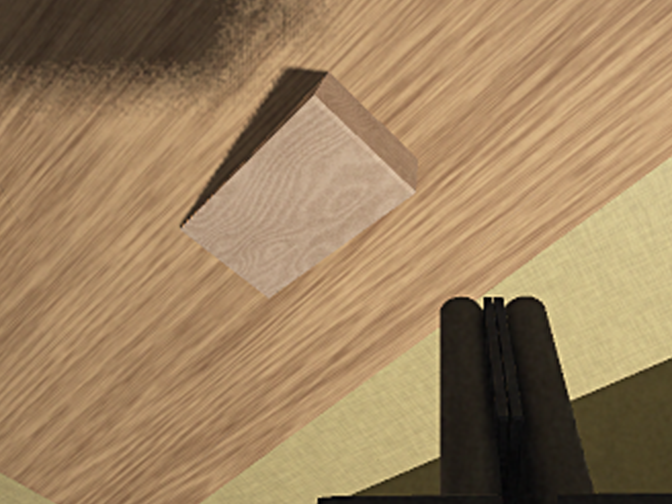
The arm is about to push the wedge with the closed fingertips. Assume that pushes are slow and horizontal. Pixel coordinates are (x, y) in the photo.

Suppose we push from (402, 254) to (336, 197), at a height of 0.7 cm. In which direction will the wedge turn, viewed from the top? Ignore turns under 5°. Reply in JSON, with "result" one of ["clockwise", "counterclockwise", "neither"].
{"result": "neither"}
